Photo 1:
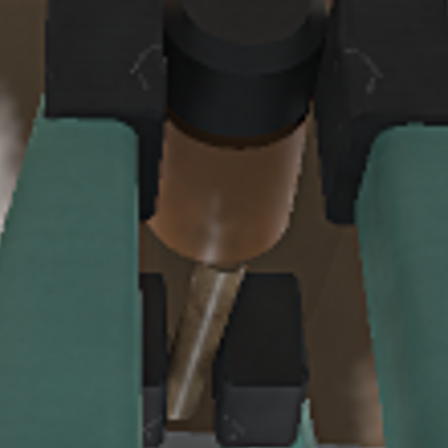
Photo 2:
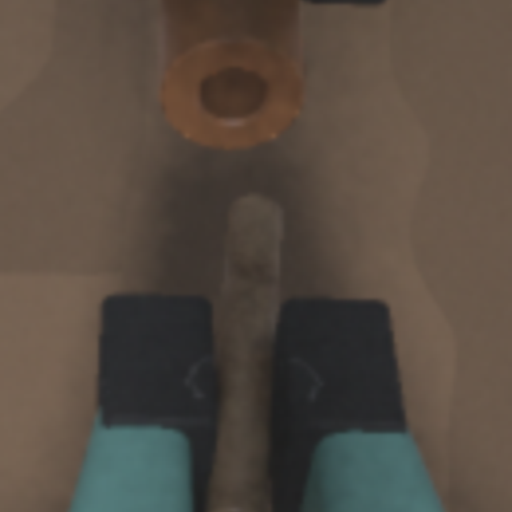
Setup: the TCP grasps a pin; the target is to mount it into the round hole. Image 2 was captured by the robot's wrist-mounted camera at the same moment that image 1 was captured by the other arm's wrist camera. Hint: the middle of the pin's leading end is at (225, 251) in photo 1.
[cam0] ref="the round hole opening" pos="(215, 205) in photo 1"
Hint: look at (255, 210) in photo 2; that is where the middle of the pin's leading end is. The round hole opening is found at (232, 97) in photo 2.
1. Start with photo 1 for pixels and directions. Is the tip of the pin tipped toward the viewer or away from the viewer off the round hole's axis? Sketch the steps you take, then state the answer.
Tip at (225, 251)
30 mm back along its center line: (183, 379)
If it were straight, that would be at (202, 393)
The difference has a component of 10.0 px away from the viewer
At about 6.98 px/mm, that's 10.0 / 6.98 = 1.4 mm
Its rear end leans asin(1.4 / 30) = 3° that way, so its tip points toward the viewer
Answer: toward

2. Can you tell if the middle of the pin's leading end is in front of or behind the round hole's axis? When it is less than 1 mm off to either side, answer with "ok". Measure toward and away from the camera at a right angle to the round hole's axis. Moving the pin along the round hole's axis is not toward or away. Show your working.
Photo 1: tip at (225, 251), round hole at (215, 205)
Photo 2: tip at (255, 210), round hole at (232, 97)
Let g be the gap along the axis, d the offset away from photo 1's camera, and s the offset to the right in photo 1
s ≈ 1.7 mm
In photo 1 it looks 4.8 mm out along the axis: 0.61 g - 0.79 d + 0.01 s = 4.8
In photo 2 it looks 11.1 mm out along the axis: 0.66 g + 0.75 d - 0.03 s = 11.1
Solving: g = 12.7 mm, d = 3.7 mm
Answer: behind

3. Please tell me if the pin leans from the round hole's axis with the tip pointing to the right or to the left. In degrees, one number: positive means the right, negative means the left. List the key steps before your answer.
Tip at (225, 251)
30 mm back along its center line: (183, 379)
If it were straight, that would be at (202, 393)
The difference has a component of 21.0 px to the left
At about 8.13 px/mm, that's 21.0 / 8.13 = 2.6 mm
Its rear end leans asin(2.6 / 30) = 5° that way, so its tip points to the right
Answer: 5
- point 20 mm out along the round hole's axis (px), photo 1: (200, 314)
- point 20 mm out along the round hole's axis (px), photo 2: (238, 240)
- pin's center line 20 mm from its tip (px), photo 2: (244, 374)
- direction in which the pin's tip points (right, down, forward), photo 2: [0.10, -0.83, 0.54]
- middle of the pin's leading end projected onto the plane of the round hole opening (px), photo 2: (251, 123)
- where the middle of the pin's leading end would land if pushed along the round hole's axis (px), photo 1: (236, 179)
